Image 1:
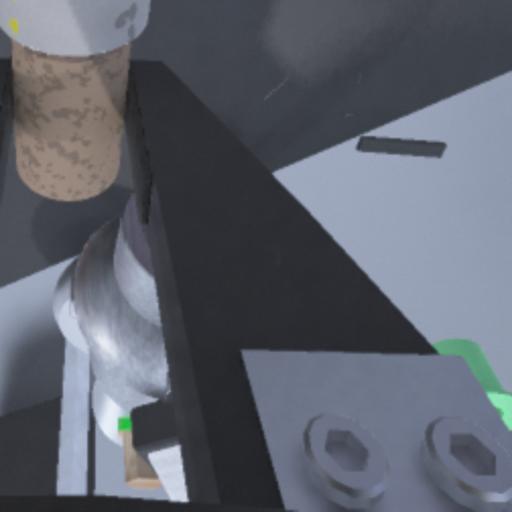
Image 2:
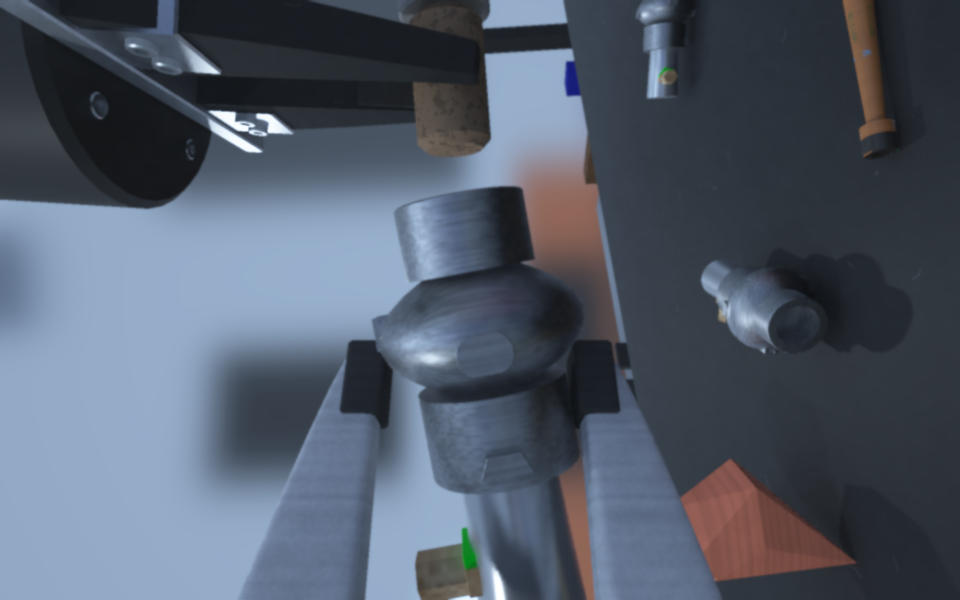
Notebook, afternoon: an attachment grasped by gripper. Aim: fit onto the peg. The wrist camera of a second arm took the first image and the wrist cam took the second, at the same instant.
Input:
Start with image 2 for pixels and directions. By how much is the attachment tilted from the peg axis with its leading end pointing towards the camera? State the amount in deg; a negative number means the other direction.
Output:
+2
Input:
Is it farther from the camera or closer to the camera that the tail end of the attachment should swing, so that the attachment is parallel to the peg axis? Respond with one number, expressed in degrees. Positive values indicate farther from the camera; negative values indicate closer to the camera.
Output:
-2
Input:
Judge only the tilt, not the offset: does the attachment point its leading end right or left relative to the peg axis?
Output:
Left
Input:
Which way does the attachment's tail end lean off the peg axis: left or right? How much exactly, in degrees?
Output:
6° right
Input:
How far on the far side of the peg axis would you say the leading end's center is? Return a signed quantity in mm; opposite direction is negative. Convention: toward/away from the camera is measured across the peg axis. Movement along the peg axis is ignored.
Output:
-22.0
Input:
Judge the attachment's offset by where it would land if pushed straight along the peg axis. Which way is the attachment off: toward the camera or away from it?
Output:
Toward the camera, 22.0 mm.
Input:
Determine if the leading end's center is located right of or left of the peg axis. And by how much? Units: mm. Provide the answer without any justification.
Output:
0.2 mm left
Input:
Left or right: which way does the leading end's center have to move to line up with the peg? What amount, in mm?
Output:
0.2 mm right
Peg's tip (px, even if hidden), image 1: [67, 168]
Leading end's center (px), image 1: [190, 229]
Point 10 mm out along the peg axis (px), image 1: [66, 209]
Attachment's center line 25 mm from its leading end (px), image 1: [167, 297]
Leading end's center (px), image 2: [458, 200]
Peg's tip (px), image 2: [455, 150]
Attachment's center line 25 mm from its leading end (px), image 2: [482, 331]
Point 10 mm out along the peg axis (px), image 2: [458, 194]
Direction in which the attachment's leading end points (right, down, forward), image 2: [-0.18, -0.98, -0.06]
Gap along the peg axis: 14.9 mm
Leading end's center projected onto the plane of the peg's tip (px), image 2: [451, 120]
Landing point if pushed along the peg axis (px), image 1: [202, 169]
